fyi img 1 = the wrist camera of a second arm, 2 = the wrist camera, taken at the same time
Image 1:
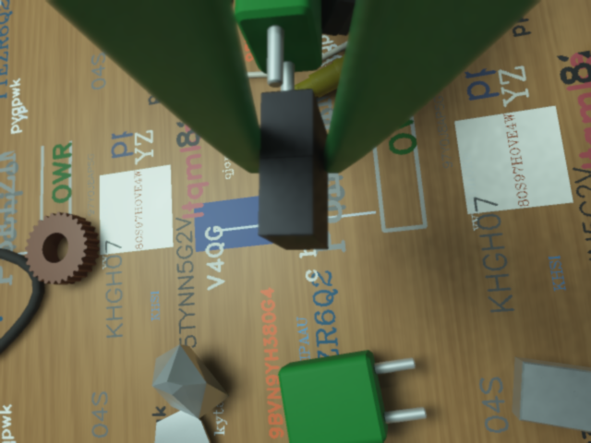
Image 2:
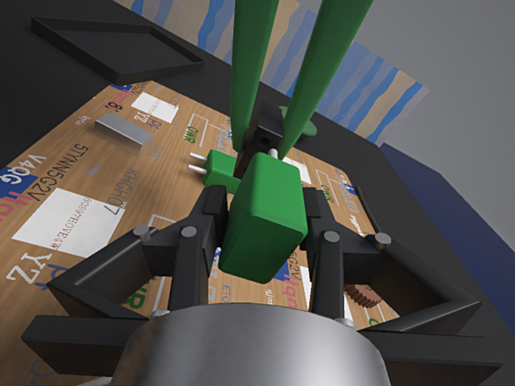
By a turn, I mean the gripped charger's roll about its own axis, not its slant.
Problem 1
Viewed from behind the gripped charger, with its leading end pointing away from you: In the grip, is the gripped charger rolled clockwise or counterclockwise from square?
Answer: clockwise
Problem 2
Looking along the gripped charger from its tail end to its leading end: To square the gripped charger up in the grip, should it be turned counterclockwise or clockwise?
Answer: counterclockwise
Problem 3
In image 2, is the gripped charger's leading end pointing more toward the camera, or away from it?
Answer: away
